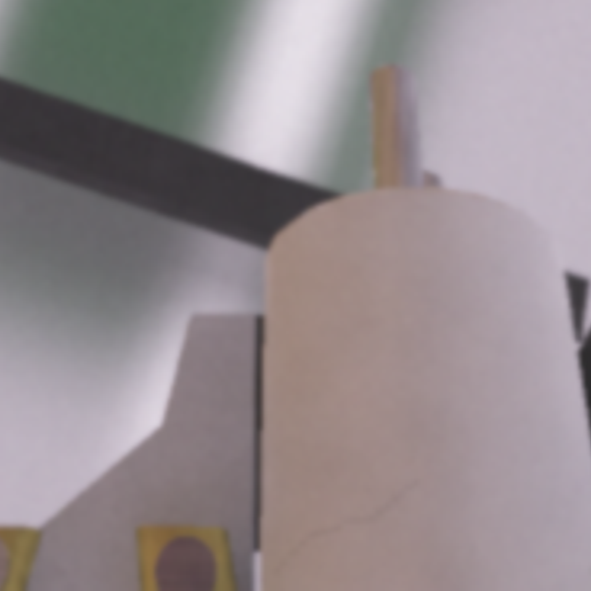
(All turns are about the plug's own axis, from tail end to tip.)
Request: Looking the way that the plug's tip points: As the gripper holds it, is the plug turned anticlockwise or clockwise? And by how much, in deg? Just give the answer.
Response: Anticlockwise, 14 degrees
